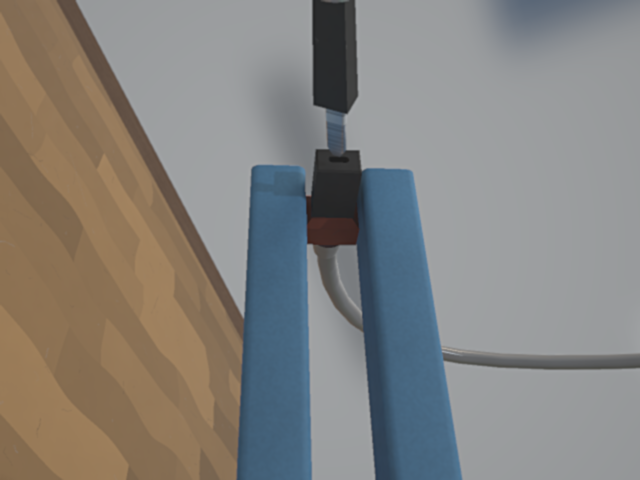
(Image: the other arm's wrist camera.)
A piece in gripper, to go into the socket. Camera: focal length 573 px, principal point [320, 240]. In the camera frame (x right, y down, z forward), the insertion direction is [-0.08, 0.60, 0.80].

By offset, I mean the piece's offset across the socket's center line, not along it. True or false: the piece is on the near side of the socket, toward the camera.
True
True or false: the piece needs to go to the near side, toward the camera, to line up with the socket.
False
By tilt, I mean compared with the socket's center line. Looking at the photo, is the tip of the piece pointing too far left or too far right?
It's pointing too far right.
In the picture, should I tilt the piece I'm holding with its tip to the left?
Yes
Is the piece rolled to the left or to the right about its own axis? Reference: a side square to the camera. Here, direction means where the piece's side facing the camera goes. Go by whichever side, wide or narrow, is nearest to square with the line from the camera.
left
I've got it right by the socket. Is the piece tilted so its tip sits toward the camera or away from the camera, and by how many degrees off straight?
Tip away from the camera, 2°
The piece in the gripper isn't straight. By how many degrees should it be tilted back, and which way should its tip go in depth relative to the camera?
2°, tip toward the camera
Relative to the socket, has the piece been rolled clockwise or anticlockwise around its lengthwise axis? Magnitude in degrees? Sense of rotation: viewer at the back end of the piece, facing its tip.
26° clockwise
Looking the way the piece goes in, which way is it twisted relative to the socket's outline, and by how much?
Clockwise, 26°
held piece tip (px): [336, 154]
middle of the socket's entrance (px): [338, 159]
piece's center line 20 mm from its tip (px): [335, 68]
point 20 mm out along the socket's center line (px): [351, 75]
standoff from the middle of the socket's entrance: 2.4 mm
